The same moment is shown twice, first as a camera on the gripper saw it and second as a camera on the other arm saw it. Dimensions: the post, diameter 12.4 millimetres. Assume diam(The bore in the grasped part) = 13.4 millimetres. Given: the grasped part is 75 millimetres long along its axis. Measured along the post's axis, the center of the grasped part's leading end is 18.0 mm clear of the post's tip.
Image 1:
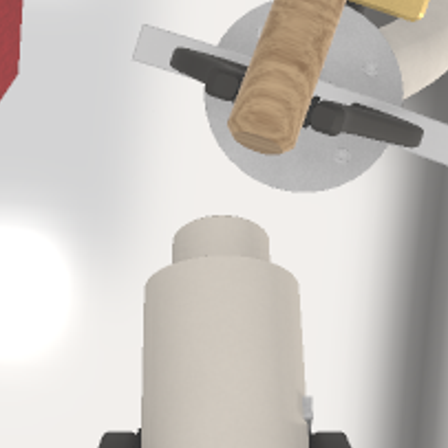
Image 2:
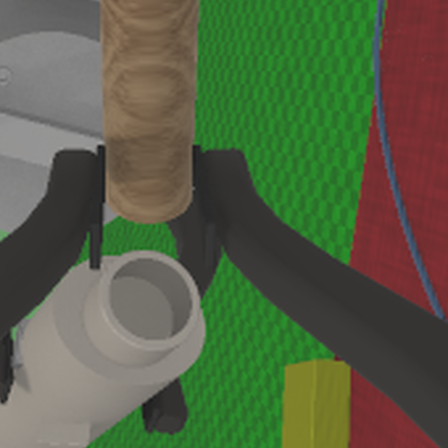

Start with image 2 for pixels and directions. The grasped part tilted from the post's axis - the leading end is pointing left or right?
right
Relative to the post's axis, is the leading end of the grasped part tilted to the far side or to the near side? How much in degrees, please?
21° to the near side
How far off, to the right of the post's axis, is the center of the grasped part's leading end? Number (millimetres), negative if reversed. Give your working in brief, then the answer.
Leading end at (150, 298), post at (148, 201)
Gap along the axis ≈ 18.0 mm
Pushed straight on, it lands at (151, 214)
Its miss has a component of 2.8 px right
Scale that way ≈ 7.06 px/mm
Offset = 2.8 / 7.06 = 0.4 mm
=> 0.4
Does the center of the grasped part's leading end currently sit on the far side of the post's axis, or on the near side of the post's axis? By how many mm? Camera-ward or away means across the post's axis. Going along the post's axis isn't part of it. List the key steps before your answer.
Image 2: leading end at (150, 298), post at (148, 201)
Image 1: leading end at (220, 241), post at (257, 143)
Let g be the gap along the axis, d the offset away from image 2's camera, and s the offset to the right in image 2
s ≈ 0.4 mm
In image 2 it looks 14.8 mm out along the axis: 0.73 g - 0.69 d = 14.8
In image 1 it looks 17.9 mm out along the axis: 0.95 g - 0.32 d + 0.03 s = 17.9
Solving: g = 18.0 mm, d = -2.4 mm
=> 2.4 mm to the near side
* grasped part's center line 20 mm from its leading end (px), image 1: (222, 345)
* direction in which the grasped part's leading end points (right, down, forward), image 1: [-0.02, -0.88, 0.48]
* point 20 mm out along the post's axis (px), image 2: (148, 295)
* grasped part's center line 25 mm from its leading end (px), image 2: (102, 346)
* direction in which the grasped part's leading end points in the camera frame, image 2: [0.34, -0.55, -0.77]
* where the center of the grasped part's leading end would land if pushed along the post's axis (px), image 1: (255, 147)
